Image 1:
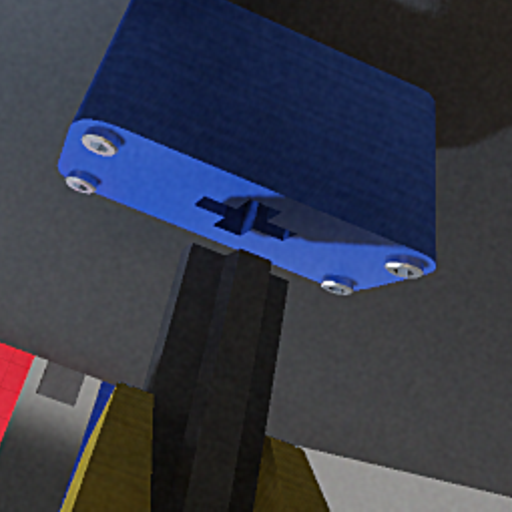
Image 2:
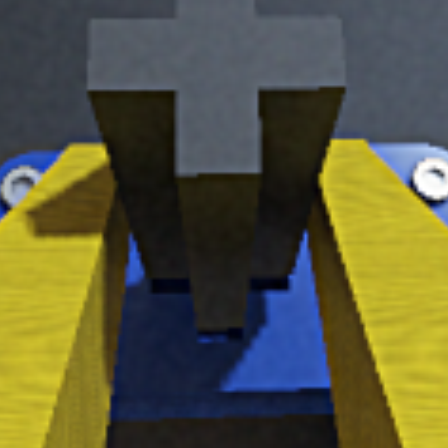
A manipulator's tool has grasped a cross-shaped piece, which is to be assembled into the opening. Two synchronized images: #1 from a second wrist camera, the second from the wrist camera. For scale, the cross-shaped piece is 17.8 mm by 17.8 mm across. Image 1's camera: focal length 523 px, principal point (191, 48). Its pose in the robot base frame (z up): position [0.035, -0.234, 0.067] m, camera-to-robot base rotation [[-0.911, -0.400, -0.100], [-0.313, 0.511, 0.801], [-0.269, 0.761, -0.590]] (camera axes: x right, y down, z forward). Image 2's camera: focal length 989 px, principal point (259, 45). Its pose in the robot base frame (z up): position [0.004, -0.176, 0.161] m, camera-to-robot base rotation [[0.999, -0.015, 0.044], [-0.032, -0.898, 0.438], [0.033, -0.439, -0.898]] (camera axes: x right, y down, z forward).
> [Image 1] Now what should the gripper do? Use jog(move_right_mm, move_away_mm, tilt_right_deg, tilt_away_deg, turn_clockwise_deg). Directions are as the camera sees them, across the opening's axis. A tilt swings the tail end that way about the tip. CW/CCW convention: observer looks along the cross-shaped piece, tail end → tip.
jog(0.0, 0.0, 0, 0, 0)
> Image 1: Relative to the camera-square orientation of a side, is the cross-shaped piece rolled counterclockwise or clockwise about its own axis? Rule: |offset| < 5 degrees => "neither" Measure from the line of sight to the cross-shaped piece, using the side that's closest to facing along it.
Clockwise
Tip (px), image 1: (234, 264)
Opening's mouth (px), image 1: (244, 219)
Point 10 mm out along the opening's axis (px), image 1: (232, 275)
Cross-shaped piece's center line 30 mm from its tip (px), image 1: (186, 485)
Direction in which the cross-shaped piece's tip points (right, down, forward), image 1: [0.27, -0.76, 0.59]
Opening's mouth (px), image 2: (219, 270)
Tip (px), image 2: (219, 254)
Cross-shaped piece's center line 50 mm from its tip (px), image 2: (217, 97)
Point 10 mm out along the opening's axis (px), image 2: (219, 250)
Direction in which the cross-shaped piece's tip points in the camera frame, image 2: [-0.03, 0.44, 0.90]
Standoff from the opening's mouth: 8 mm
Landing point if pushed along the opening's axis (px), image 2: (219, 270)
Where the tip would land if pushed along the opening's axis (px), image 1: (244, 219)
